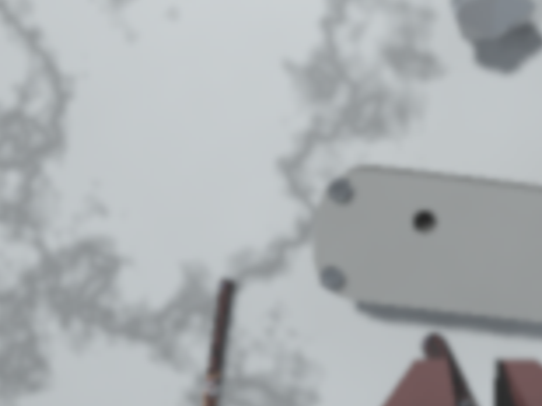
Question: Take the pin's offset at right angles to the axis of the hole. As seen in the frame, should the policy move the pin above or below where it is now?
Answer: Above
